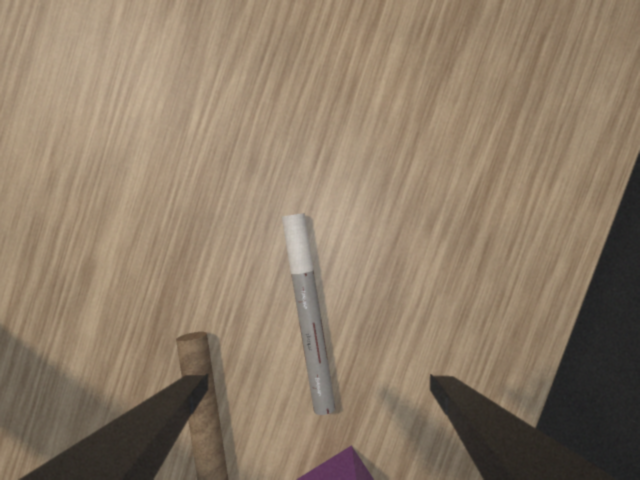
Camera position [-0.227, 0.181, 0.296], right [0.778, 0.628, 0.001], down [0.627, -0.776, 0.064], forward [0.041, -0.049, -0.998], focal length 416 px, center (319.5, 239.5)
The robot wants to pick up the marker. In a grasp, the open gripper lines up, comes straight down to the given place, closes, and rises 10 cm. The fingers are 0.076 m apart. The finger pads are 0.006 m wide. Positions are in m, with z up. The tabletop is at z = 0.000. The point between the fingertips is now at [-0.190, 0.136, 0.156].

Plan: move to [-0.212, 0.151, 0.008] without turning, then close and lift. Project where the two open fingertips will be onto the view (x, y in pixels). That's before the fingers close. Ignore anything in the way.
[255, 259] and [364, 260]

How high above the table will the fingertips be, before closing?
0.008 m

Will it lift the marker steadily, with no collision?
Yes.
